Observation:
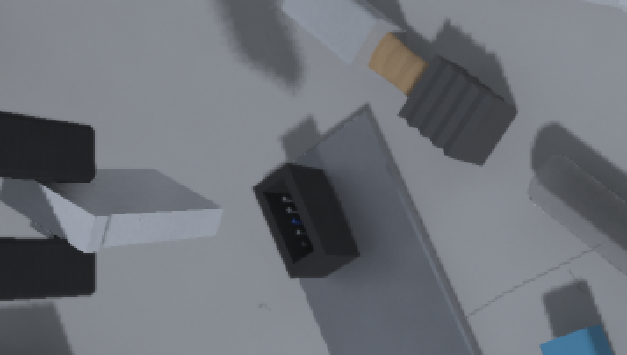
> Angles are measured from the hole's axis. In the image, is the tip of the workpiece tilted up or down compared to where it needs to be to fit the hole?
up

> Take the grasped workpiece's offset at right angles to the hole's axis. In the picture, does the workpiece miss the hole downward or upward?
It misses upward in the picture.

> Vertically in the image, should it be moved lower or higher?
Lower

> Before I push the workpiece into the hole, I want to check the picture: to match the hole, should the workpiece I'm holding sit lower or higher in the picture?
lower

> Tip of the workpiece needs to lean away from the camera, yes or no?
No

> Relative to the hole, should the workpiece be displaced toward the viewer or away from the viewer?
Toward the viewer

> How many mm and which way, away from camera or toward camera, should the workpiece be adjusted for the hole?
1.4 mm toward the camera.

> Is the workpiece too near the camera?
No

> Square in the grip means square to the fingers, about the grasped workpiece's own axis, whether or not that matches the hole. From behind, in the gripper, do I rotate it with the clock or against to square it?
against

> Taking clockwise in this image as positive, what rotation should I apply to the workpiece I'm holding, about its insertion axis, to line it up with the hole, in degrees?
+35.9°

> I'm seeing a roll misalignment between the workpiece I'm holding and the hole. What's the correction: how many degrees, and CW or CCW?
35.9° CW
